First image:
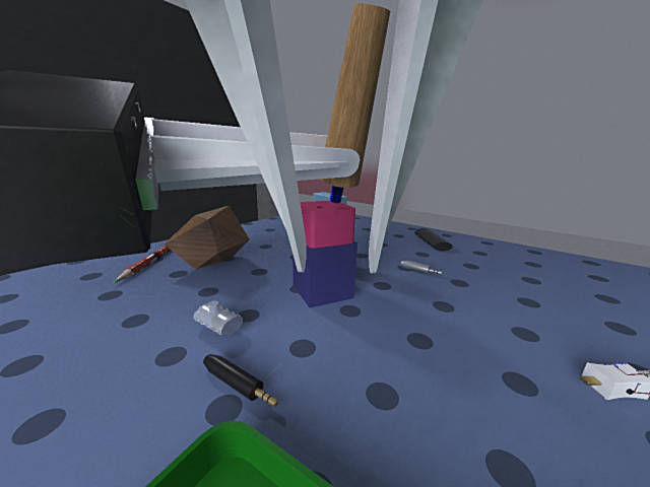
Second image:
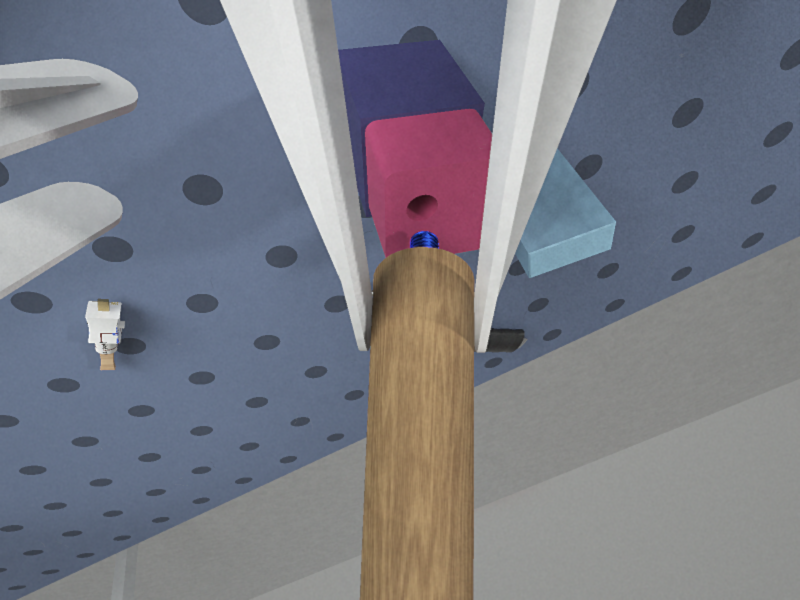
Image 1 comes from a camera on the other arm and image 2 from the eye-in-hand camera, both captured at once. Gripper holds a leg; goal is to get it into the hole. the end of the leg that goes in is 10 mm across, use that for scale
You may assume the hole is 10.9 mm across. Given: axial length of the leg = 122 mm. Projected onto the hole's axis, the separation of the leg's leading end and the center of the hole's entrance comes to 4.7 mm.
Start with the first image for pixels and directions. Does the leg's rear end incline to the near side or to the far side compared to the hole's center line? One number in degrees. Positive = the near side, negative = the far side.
15

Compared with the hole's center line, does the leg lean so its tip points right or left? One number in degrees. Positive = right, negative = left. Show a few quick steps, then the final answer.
Tip at (335, 201)
50 mm back along its center line: (347, 138)
If it were straight, that would be at (337, 135)
The difference has a component of 8.9 px right
At about 1.34 px/mm, that's 8.9 / 1.34 = 6.6 mm
Its rear end leans asin(6.6 / 50) = 8° that way, so its tip points left
So: -8

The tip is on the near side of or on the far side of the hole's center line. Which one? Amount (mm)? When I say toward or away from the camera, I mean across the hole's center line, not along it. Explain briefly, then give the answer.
The first image: tip at (335, 201), hole at (323, 207)
The second image: tip at (424, 240), hole at (422, 208)
Let g be the gap along the axis, d the offset away from the first image's camera, and s the offset to the right in the first image
s ≈ 9.4 mm
In the first image it looks 5.5 mm out along the axis: 0.98 g + 0.19 d = 5.5
In the second image it looks -3.7 mm across the axis (right is positive): 0.7 d - 0.72 s = -3.7
Solving: g = 4.8 mm, d = 4.4 mm
So: 4.4 mm to the far side

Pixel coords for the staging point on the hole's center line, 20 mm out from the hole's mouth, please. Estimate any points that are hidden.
(324, 182)

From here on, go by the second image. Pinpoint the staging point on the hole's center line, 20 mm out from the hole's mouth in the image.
(440, 249)

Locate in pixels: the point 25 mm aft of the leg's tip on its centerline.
(423, 297)

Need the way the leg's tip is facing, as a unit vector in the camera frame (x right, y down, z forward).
[0.05, -0.78, 0.62]

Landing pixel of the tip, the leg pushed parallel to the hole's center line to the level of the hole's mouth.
(420, 231)

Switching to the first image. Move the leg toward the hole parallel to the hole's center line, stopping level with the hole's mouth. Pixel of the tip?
(334, 206)

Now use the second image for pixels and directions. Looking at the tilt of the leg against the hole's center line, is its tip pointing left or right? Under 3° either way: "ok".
right

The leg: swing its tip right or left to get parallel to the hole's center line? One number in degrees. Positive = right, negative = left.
-16
